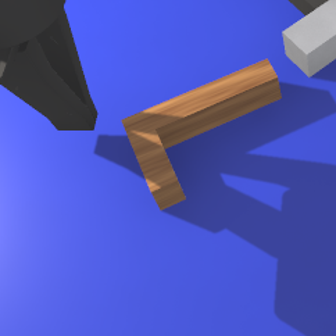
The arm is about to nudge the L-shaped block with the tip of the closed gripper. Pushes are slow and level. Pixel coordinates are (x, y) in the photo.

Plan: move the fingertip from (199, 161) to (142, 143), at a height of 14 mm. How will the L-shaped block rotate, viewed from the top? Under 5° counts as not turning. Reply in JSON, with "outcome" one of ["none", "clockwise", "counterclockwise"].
{"outcome": "clockwise"}
